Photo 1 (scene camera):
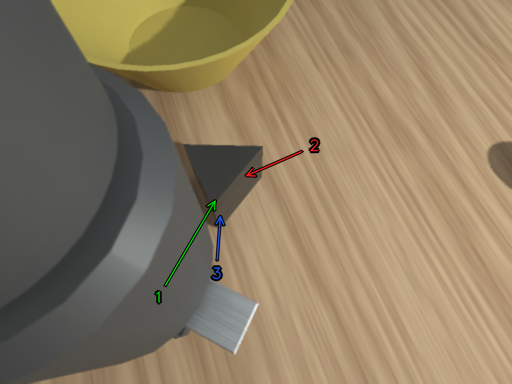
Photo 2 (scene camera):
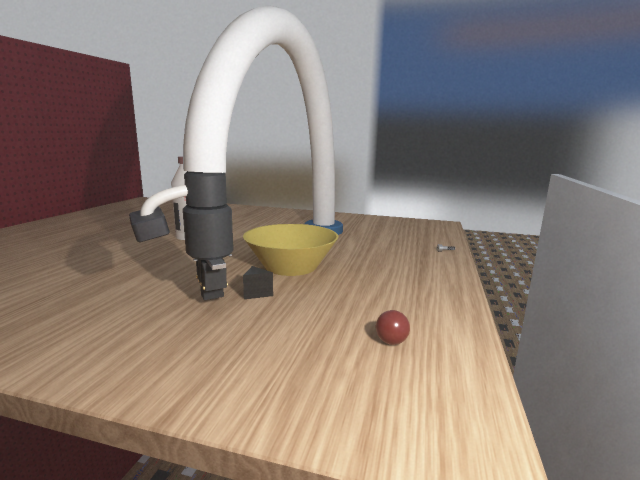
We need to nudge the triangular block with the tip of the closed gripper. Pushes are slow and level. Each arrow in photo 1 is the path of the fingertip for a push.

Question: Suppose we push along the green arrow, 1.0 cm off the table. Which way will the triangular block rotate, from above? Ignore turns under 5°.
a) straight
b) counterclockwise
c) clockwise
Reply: b
